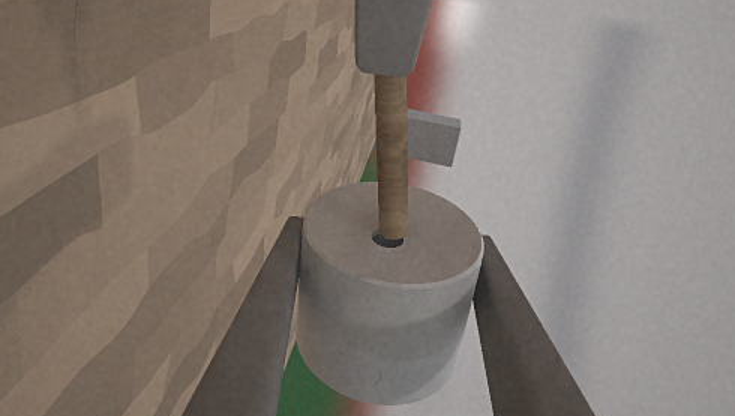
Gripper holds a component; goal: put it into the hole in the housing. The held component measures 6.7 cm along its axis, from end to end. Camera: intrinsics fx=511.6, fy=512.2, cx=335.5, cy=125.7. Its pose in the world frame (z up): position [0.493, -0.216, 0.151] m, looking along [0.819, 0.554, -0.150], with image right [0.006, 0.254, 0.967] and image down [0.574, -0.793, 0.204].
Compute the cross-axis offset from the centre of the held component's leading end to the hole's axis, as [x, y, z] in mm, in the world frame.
[-0.7, -1.2, -1.1]
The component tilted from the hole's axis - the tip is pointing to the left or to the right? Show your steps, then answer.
Tip at [393, 233]
30 mm back along its center line: [390, 103]
If it were straight, that would be at [413, 104]
The difference has a component of 22.6 px to the left
At about 5.16 px/mm, that's 22.6 / 5.16 = 4.4 mm
Its tail end leans asin(4.4 / 30) = 8° that way, so its tip points to the right
Answer: Right
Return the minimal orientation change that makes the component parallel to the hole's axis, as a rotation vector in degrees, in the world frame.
[4, 7, 0]
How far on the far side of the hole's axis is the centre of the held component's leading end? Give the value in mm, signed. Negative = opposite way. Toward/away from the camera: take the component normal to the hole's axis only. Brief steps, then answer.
Tip at [393, 233], hole at [387, 237]
Gap along the axis ≈ 0.5 mm
Pushed straight in, it lands at [393, 235]
Its miss has a component of 3.4 px further from the camera
Scale that way ≈ 2.66 px/mm
Offset = 3.4 / 2.66 = 1.3 mm
Answer: 1.3
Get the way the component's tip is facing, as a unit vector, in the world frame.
[0.83, -0.52, 0.19]
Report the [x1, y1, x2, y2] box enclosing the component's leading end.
[382, 227, 405, 240]
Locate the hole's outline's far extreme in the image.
[388, 228]
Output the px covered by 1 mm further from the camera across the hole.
2.7
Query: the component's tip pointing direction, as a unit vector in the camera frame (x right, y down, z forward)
[0.06, 0.93, 0.37]
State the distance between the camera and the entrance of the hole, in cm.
11.4 cm
